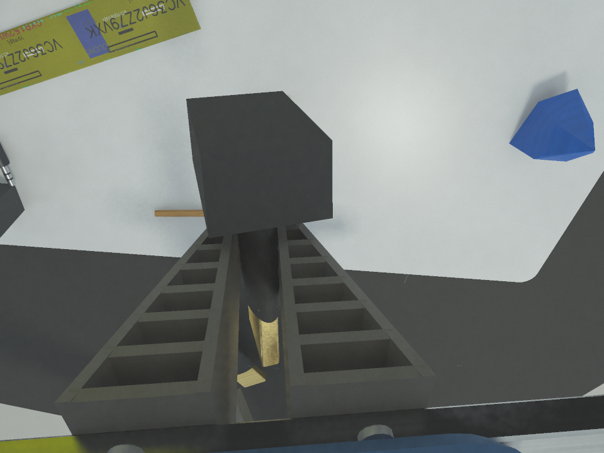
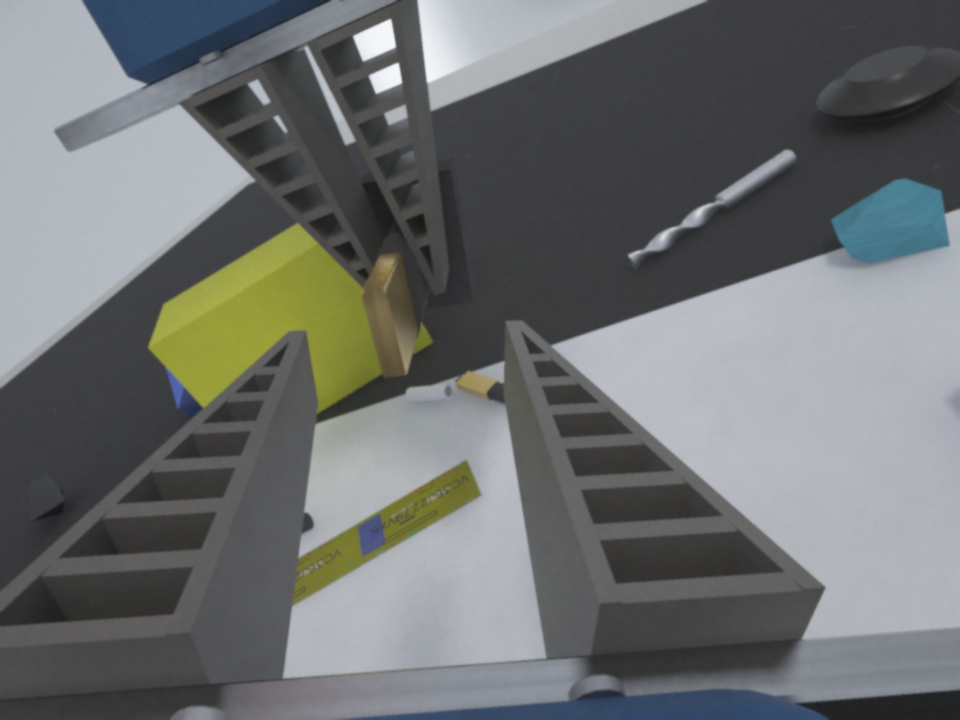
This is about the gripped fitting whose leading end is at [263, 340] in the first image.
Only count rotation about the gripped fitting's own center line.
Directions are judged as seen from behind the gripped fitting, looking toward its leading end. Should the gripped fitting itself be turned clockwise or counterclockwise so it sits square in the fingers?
Clockwise
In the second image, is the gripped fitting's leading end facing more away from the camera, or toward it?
Toward
